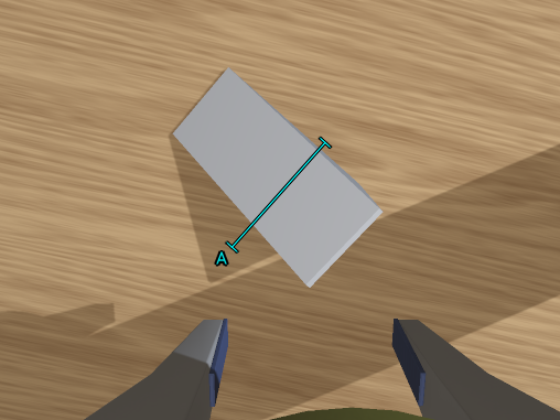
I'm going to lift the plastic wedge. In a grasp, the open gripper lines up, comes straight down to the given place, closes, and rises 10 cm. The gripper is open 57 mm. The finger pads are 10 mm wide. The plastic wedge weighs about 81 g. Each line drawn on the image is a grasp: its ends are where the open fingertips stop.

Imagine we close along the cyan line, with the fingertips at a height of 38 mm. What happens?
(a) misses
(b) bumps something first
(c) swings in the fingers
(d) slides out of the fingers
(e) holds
a
